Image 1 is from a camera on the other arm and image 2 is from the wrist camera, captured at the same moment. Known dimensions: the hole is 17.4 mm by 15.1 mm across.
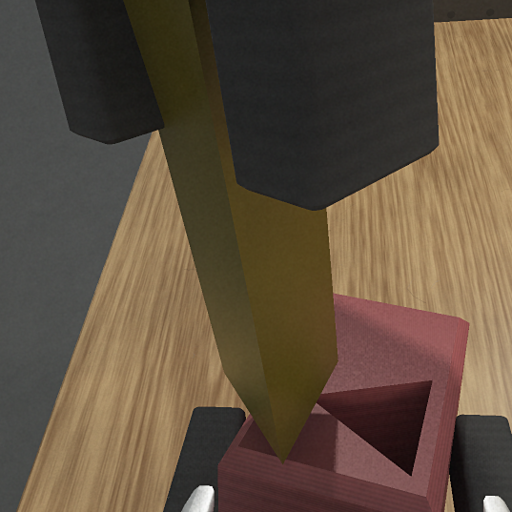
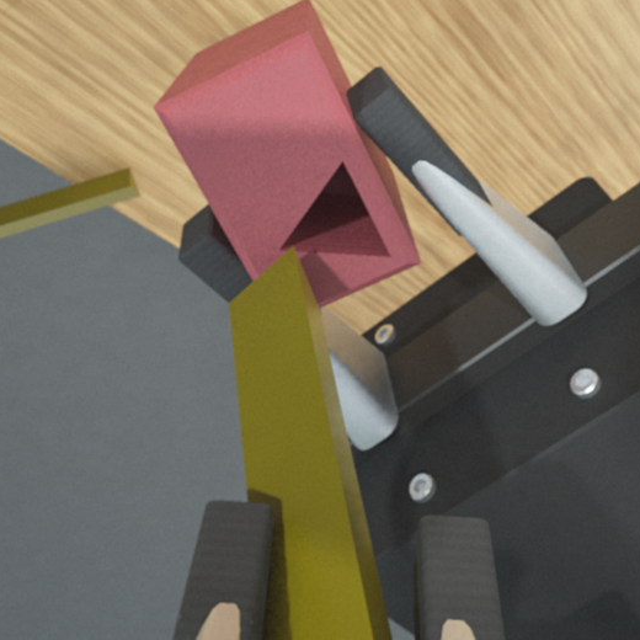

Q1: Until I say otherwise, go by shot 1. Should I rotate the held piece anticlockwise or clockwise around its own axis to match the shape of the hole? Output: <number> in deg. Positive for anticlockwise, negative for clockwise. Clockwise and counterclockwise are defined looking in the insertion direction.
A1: 9
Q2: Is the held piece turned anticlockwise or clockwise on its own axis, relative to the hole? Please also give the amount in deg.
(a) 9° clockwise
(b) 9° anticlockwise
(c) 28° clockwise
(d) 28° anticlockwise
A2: a
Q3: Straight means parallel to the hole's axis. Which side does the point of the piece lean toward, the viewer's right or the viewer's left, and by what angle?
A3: The viewer's right, 5°
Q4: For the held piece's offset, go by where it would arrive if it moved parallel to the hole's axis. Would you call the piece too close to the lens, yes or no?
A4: Yes
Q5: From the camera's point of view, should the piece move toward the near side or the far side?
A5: Toward the far side.
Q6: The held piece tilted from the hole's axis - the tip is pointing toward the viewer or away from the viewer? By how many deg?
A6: away, 19°
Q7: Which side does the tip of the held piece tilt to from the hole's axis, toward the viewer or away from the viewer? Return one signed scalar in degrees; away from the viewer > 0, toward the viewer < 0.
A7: 19
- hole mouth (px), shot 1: (383, 413)
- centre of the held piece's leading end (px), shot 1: (281, 396)
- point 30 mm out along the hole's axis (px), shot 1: (402, 188)
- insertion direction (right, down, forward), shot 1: [-0.05, 0.95, 0.32]
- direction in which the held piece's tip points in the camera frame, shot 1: [0.05, 0.79, 0.61]
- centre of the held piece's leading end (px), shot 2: (280, 287)
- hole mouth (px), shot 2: (337, 223)
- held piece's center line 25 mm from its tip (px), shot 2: (304, 423)
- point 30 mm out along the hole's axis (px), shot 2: (345, 320)
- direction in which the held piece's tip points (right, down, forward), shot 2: [-0.17, -0.61, 0.78]
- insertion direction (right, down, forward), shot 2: [-0.02, -0.34, 0.94]
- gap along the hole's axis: 3 mm
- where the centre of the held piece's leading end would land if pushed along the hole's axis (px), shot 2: (281, 278)
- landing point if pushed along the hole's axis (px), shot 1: (281, 415)
